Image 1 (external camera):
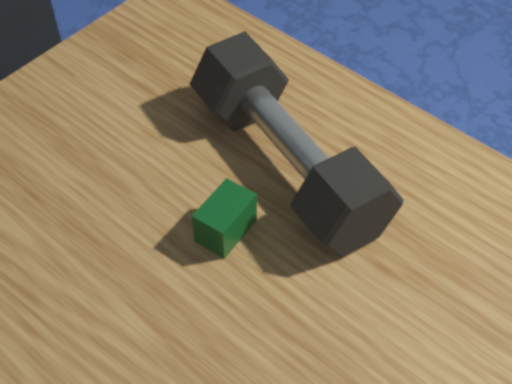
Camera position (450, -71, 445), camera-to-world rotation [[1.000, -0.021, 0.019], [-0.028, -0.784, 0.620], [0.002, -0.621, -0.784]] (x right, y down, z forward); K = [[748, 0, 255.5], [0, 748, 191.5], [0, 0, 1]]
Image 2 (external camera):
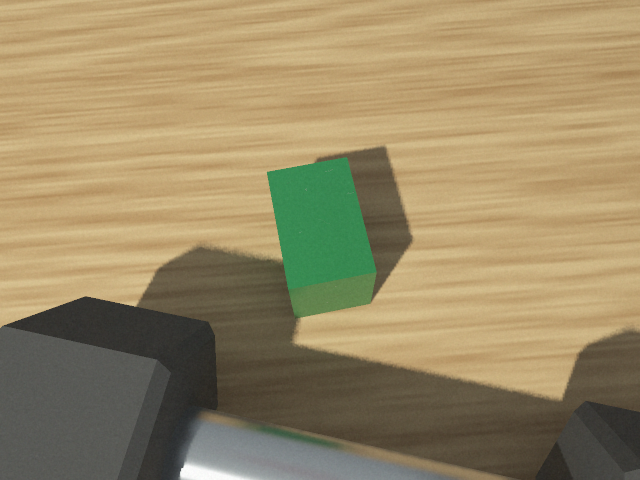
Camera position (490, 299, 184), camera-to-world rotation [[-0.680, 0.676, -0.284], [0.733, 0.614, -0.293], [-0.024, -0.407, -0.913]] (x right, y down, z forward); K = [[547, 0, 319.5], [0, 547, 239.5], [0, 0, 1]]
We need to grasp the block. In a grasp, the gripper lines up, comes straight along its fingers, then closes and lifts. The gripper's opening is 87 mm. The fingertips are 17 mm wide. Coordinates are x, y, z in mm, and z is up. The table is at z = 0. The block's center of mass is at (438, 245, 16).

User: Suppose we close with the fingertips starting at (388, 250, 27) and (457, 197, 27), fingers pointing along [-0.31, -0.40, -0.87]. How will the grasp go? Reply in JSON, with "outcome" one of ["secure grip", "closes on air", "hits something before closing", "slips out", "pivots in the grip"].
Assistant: {"outcome": "secure grip"}
